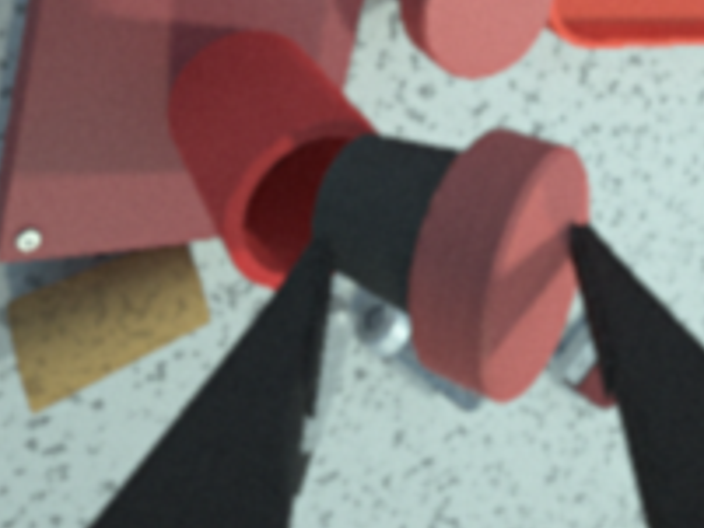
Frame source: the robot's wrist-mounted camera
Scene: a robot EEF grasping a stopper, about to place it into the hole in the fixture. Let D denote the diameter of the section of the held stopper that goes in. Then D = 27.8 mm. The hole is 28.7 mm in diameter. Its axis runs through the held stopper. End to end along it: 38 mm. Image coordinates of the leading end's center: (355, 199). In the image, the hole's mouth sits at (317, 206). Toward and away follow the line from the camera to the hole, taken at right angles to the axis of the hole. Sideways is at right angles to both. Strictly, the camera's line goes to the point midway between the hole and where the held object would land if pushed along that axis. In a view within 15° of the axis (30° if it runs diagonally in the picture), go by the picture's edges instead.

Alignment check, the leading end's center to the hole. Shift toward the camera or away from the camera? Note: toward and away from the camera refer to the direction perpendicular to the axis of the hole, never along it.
Away

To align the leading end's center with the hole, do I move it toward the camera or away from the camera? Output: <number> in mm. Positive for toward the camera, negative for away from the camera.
-3.4

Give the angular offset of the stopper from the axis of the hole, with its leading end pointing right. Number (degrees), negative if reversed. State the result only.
-26

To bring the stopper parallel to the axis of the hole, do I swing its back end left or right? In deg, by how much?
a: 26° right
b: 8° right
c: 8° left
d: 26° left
d
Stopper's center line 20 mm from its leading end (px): (450, 235)
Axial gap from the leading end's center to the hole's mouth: 9.4 mm
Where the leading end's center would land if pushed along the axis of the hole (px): (335, 172)
